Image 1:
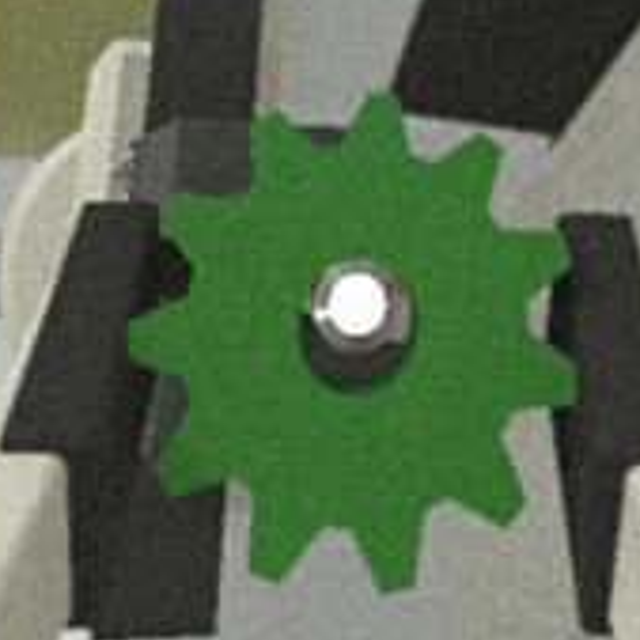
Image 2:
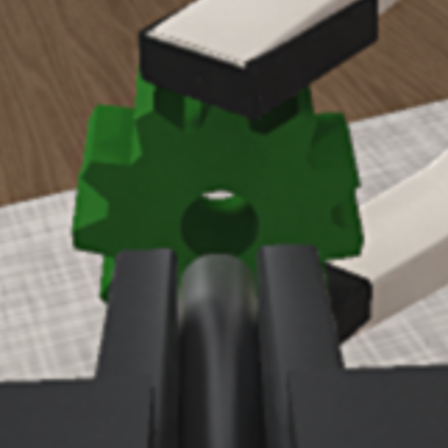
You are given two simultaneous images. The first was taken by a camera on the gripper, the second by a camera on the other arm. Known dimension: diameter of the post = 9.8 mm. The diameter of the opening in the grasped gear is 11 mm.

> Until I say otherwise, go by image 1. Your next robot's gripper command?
It's lined up and straight, so push it straight on.
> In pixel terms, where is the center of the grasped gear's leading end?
(356,315)
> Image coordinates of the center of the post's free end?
(357,304)
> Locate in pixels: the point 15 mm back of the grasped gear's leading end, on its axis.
(357,325)
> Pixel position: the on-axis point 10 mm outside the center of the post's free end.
(357,310)
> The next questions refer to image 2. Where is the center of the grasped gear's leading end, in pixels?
(219,226)
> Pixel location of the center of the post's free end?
(217,276)
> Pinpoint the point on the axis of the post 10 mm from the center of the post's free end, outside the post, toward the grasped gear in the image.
(216,235)
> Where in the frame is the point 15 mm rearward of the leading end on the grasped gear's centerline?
(217,172)
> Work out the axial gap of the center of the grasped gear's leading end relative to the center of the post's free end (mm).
12 mm
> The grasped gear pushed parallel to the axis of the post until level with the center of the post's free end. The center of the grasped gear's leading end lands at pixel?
(221,276)
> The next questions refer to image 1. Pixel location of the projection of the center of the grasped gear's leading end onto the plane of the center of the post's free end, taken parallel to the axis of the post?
(356,309)
